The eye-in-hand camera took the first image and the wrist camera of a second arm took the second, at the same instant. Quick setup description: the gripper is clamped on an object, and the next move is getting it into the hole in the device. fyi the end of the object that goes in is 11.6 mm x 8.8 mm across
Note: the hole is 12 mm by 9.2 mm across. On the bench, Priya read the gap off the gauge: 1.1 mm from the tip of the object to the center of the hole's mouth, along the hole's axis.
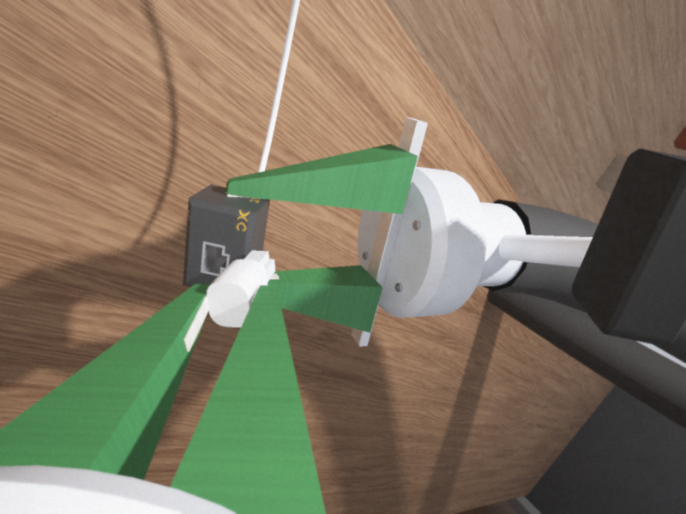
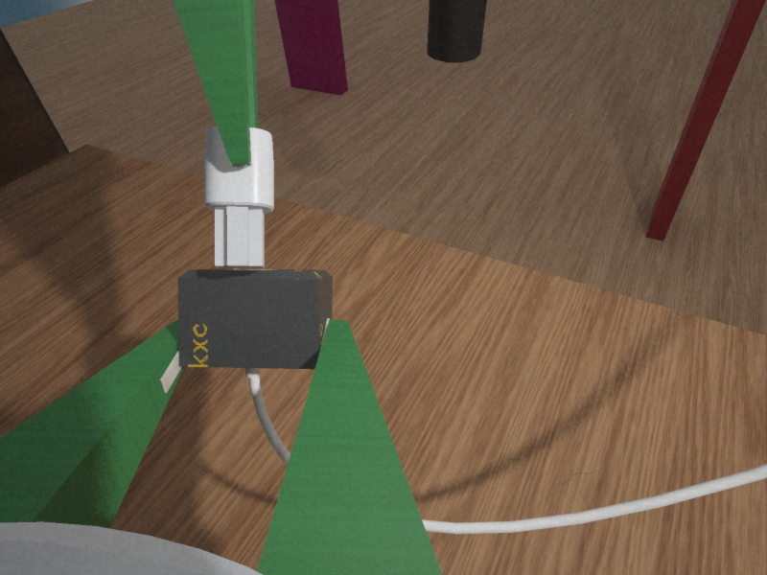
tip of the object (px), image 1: (261, 264)
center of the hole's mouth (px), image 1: (212, 259)
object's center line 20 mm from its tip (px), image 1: (243, 286)
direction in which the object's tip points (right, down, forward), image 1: [0.14, -0.38, 0.91]
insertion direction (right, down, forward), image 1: [0.07, -0.37, 0.92]
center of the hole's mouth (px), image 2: (252, 269)
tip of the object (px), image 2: (240, 267)
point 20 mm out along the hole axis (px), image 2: (251, 202)
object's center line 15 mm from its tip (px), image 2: (240, 209)
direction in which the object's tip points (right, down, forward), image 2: [0.01, 1.00, -0.01]
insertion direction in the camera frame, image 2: [-0.01, 1.00, 0.06]
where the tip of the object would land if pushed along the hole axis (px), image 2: (240, 271)
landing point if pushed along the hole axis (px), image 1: (262, 263)

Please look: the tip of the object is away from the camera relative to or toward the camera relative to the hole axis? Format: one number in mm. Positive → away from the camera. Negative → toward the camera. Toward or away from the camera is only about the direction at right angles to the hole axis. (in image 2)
-20.0

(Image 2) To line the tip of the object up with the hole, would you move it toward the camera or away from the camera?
away

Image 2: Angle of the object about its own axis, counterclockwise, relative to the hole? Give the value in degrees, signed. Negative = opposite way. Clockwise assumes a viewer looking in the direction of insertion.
12

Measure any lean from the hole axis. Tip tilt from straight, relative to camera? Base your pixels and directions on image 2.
4° toward the camera.

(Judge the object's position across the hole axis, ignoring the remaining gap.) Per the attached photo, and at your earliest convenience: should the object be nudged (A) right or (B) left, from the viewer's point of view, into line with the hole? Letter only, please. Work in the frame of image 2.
A

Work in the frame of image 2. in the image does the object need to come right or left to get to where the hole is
right
